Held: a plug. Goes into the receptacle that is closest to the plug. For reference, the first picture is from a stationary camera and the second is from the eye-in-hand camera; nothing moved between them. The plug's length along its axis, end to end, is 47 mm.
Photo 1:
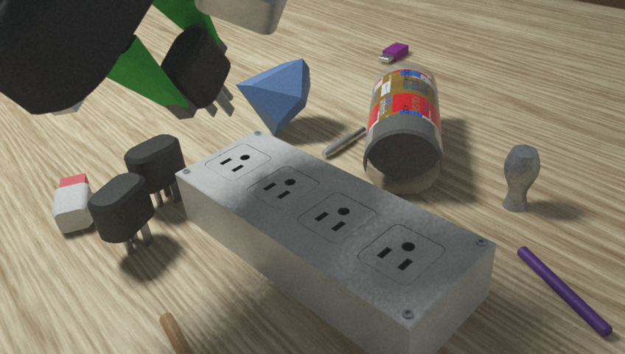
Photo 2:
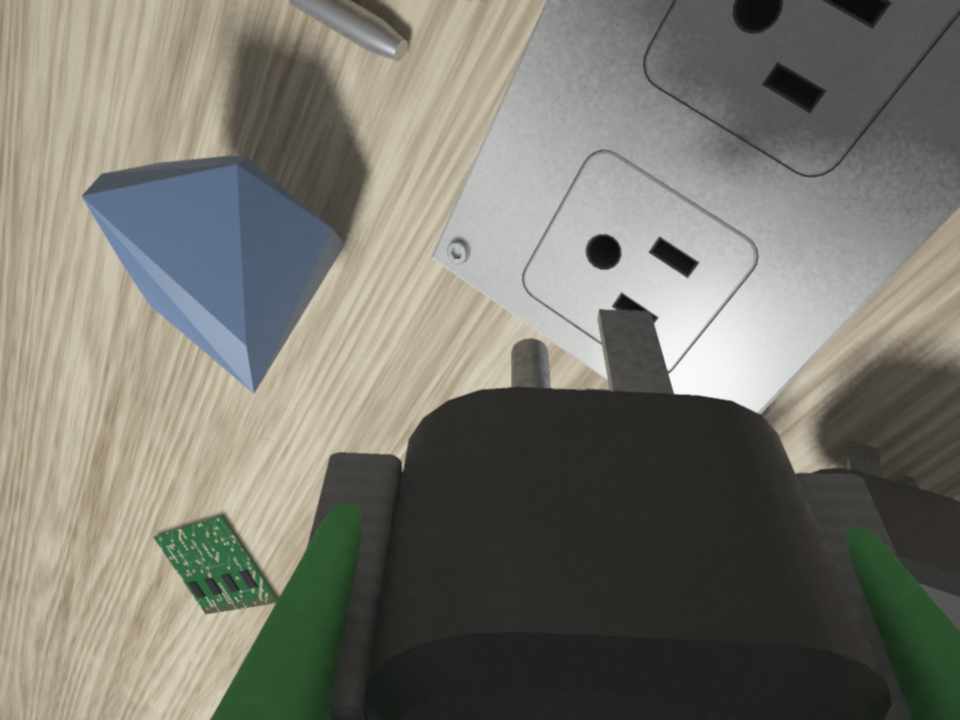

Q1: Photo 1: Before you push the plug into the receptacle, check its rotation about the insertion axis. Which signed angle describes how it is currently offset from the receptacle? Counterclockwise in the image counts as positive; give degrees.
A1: +22°
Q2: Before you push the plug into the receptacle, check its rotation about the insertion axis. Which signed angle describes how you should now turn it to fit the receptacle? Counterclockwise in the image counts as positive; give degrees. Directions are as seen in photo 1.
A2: -22°
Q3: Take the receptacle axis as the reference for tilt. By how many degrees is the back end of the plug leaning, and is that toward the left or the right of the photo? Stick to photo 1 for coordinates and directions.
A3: 23°, toward the left.
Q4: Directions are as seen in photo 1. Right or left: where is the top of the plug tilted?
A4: left
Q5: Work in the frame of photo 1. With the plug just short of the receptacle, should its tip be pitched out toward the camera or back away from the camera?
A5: Out toward the camera
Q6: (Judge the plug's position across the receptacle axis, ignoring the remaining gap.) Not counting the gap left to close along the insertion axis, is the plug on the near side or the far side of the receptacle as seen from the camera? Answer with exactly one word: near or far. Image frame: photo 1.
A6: near
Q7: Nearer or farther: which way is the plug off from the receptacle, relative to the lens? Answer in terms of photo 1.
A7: Nearer
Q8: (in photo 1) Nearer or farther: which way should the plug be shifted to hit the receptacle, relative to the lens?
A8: Farther
